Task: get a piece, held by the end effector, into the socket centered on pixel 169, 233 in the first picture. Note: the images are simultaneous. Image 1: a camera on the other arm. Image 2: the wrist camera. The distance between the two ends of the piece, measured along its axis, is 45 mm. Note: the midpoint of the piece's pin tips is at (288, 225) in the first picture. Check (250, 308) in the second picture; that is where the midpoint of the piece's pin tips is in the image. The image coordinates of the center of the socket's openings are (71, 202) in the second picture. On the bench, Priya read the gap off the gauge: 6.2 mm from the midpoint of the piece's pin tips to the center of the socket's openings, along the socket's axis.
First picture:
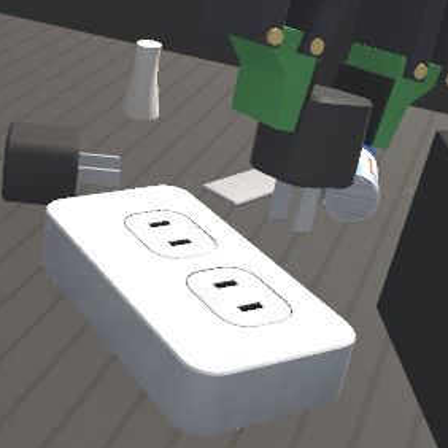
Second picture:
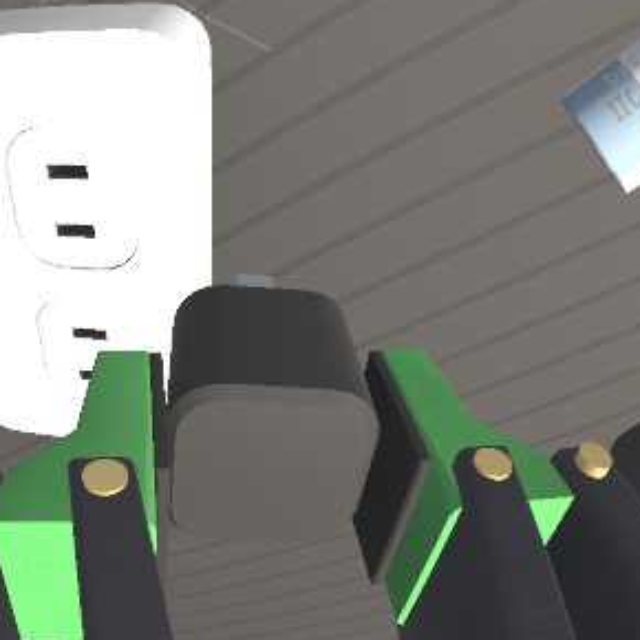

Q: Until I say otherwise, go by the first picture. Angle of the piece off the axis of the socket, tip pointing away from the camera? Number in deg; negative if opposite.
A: -12
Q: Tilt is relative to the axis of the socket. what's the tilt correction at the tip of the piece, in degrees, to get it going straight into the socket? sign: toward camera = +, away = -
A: -12°
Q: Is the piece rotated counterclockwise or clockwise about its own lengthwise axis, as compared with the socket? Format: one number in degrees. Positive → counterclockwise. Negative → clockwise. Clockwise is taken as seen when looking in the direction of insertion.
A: -2
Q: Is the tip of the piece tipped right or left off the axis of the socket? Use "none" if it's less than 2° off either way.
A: none
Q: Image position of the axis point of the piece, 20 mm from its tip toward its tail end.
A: (302, 166)
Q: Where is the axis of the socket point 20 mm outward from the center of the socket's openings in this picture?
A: (178, 178)
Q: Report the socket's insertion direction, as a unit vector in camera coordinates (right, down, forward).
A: [-0.07, 0.89, 0.46]
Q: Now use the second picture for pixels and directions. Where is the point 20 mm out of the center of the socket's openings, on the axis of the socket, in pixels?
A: (34, 262)
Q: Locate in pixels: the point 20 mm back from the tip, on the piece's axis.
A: (257, 370)
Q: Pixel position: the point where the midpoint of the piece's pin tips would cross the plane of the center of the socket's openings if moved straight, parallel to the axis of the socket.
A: (253, 288)
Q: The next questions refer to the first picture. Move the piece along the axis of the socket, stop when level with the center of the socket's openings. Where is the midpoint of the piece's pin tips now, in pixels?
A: (284, 242)
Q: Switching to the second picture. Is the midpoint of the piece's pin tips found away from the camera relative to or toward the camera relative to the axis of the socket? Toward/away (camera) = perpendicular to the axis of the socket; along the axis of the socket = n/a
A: Away
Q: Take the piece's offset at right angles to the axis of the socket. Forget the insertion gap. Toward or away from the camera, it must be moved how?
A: Toward the camera
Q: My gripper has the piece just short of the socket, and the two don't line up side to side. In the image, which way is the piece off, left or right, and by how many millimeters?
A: Right, 37.7 mm
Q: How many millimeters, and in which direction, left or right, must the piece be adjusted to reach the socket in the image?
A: 37.7 mm, left
